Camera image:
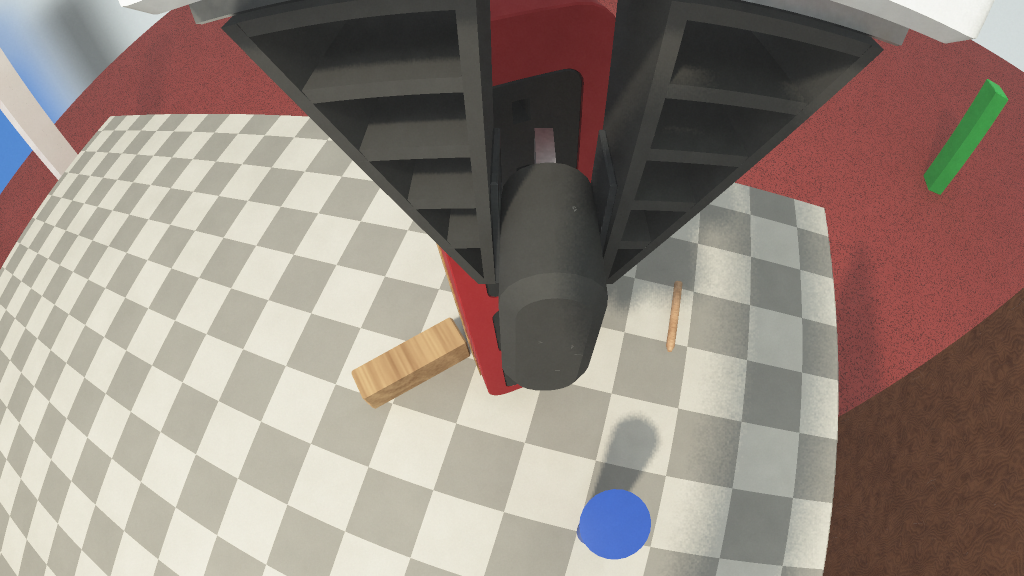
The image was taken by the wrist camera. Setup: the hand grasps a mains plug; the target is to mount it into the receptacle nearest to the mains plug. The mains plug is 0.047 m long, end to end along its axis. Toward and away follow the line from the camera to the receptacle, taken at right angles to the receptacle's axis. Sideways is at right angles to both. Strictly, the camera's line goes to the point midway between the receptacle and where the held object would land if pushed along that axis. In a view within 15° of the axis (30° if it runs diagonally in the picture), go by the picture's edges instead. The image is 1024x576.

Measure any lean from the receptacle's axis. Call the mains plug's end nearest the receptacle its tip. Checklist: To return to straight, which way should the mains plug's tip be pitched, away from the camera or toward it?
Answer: The tip should be pitched 11° toward the camera.

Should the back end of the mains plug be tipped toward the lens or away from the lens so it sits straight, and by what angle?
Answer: Away from the lens, 11°

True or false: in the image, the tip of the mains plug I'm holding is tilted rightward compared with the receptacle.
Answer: True

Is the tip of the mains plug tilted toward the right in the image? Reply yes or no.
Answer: yes

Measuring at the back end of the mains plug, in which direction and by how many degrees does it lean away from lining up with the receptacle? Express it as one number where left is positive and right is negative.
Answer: +18°

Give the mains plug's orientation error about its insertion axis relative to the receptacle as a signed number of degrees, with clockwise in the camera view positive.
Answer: 3°
